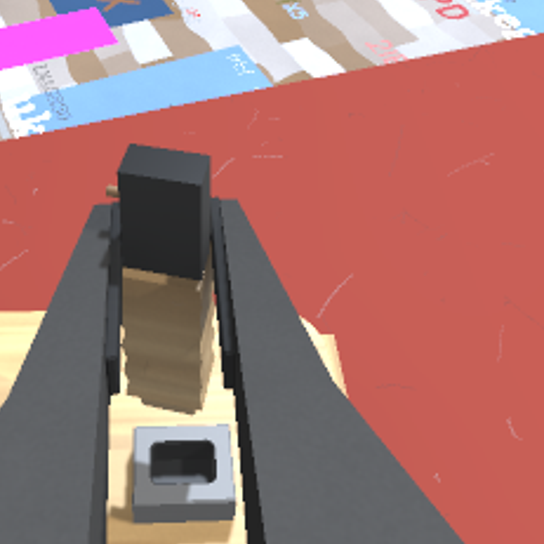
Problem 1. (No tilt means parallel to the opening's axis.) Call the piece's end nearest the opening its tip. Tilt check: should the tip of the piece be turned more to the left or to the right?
left

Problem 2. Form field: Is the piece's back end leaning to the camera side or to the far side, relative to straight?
The back end leans 2° to the far side.

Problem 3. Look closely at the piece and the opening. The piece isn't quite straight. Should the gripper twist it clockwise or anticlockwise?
anticlockwise

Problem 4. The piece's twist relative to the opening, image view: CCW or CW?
CW

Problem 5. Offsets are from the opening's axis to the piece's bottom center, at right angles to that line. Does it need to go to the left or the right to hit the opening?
right

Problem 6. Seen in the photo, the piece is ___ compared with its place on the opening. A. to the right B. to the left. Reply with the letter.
B

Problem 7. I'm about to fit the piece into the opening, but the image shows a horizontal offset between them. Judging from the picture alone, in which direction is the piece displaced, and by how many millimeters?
Left, 2 mm.

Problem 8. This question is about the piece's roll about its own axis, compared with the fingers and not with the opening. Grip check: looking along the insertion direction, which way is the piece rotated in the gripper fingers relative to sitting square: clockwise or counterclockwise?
Clockwise

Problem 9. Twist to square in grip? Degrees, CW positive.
-16°

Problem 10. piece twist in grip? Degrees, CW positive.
+16°

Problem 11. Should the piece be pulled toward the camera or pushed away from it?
pulled

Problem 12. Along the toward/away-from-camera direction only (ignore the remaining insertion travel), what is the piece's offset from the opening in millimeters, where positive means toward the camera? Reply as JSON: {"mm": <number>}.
{"mm": -4}
